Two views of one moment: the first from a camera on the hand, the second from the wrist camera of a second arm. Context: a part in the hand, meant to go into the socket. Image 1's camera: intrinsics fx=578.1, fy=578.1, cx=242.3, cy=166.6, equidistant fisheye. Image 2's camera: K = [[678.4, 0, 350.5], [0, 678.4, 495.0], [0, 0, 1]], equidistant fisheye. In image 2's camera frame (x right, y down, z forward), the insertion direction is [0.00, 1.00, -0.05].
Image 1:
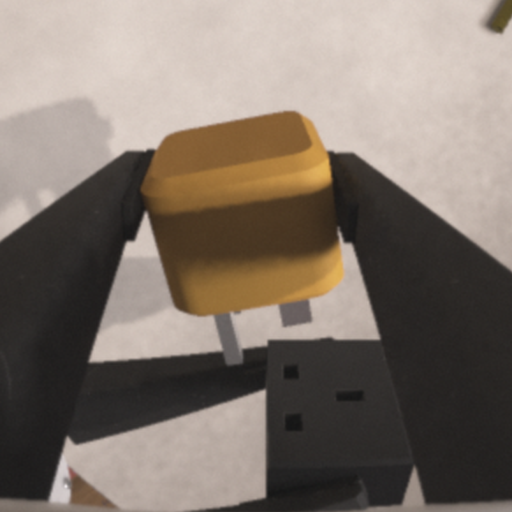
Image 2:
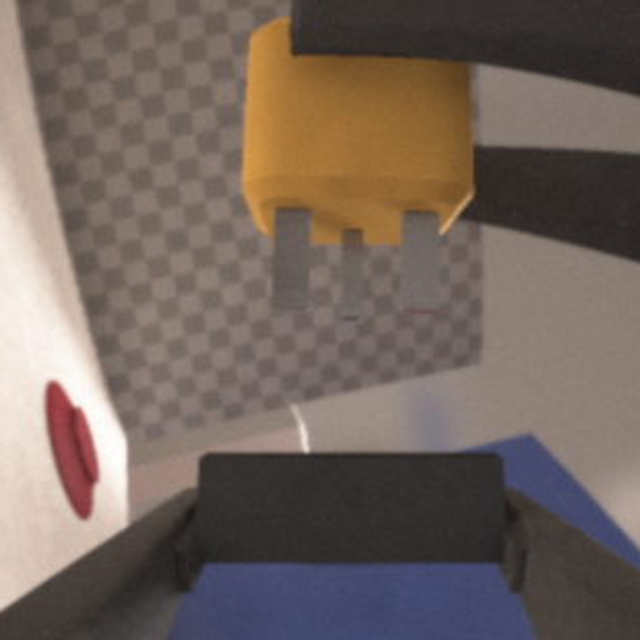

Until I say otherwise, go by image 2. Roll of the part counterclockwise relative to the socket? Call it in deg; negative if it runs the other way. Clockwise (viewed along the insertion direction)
3
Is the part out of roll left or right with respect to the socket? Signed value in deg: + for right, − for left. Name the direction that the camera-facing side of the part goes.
3
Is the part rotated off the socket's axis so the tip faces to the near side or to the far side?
far side
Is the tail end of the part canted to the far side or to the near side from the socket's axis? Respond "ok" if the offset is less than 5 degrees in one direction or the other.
near side
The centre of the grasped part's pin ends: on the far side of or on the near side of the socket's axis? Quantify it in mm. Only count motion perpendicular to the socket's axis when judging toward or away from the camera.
near side, 17.0 mm
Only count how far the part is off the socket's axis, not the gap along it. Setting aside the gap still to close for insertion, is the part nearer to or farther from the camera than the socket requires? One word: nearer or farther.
nearer
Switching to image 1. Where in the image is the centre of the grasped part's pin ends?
(269, 326)
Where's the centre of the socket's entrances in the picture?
(324, 395)
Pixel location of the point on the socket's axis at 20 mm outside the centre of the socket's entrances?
(331, 341)
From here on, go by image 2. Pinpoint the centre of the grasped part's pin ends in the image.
(352, 317)
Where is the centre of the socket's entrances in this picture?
(354, 460)
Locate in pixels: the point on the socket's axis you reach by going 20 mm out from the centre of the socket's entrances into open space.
(354, 364)
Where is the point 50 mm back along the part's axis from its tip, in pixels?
(356, 73)
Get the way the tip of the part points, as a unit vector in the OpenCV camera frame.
[-0.01, 0.99, 0.15]
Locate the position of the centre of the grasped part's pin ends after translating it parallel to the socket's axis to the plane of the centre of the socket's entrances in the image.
(353, 450)
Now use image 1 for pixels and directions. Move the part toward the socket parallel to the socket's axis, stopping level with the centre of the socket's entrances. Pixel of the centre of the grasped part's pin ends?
(266, 394)
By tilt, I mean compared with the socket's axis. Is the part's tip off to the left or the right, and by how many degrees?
The right, 11°
